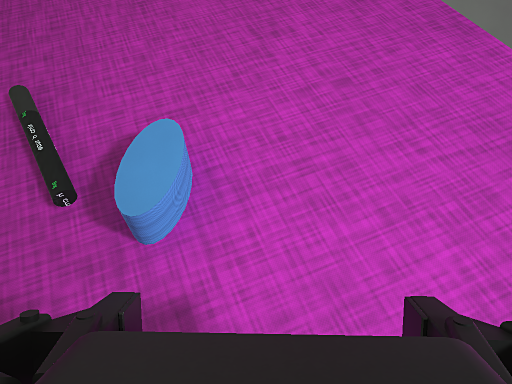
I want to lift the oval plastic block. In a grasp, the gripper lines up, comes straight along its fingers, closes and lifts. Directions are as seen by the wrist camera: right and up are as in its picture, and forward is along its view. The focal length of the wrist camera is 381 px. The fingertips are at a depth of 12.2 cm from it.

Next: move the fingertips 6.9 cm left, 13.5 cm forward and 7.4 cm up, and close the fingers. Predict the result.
It's held firmly, and lifts cleanly.
